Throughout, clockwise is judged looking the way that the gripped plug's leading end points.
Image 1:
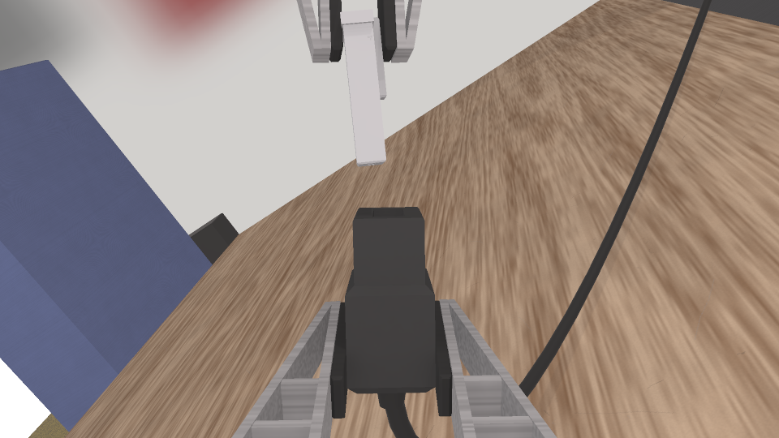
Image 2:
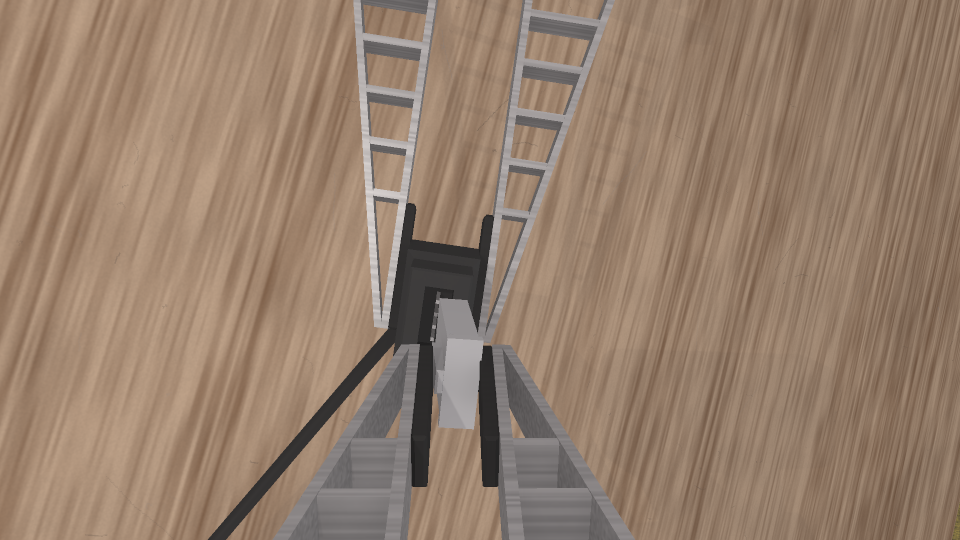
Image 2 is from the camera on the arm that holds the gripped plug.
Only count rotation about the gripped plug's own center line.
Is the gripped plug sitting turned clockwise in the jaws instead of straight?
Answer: yes

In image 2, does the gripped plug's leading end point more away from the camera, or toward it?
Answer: away
